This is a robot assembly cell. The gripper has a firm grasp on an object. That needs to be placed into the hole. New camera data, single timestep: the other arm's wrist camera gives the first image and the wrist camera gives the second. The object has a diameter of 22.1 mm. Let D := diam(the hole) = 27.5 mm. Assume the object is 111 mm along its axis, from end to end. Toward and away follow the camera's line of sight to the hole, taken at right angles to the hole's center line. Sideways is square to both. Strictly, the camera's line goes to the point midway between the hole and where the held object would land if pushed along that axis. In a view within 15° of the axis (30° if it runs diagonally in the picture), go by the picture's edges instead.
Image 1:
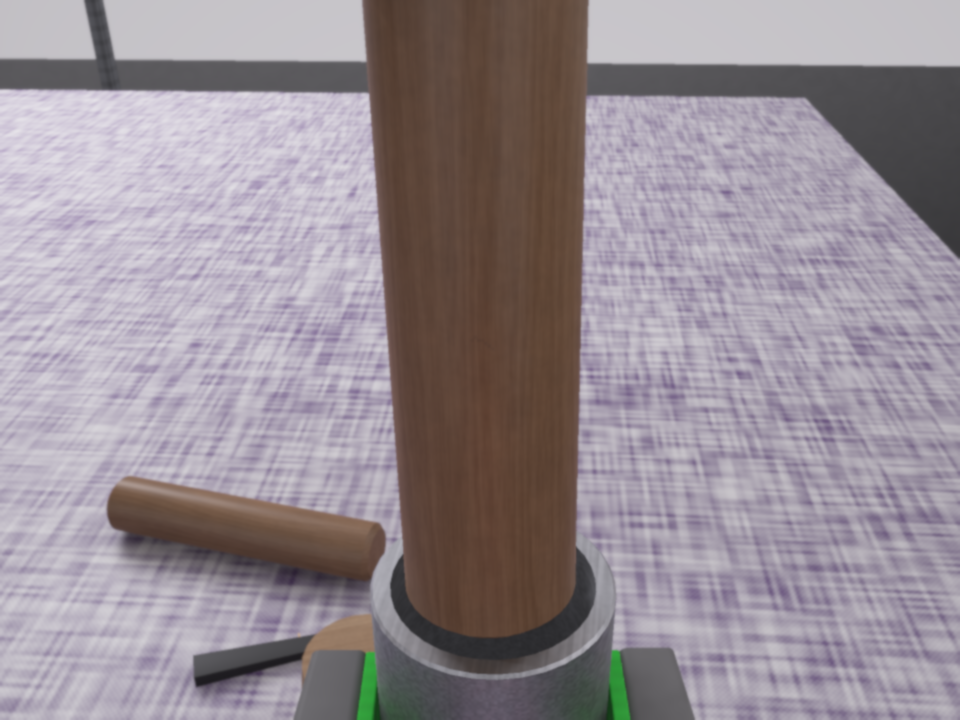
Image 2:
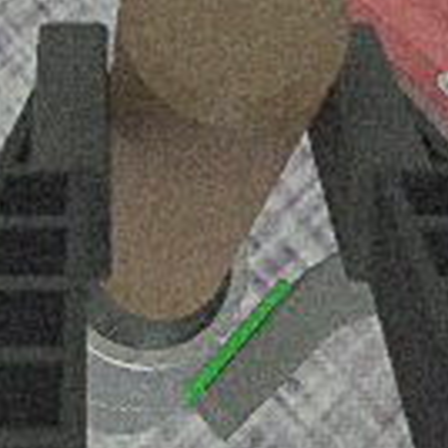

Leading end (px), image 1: (490, 590)
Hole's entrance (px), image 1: (492, 581)
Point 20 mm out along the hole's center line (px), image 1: (492, 457)
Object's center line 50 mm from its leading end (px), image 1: (481, 221)
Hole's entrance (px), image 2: (146, 259)
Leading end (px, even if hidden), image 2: (158, 248)
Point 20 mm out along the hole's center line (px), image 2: (158, 224)
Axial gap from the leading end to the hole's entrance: 0.0007 m
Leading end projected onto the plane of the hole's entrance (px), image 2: (158, 250)
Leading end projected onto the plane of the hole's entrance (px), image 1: (490, 593)
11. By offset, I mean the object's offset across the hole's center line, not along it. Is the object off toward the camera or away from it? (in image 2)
away
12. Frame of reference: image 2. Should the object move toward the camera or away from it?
toward
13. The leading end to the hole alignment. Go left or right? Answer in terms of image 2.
Left
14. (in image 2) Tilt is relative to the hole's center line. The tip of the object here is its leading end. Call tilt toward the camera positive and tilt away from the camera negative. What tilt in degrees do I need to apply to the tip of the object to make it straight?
+4°
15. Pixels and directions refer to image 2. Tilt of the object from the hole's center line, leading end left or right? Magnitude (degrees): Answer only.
0 deg
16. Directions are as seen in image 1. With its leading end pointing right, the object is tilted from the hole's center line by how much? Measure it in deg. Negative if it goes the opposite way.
1
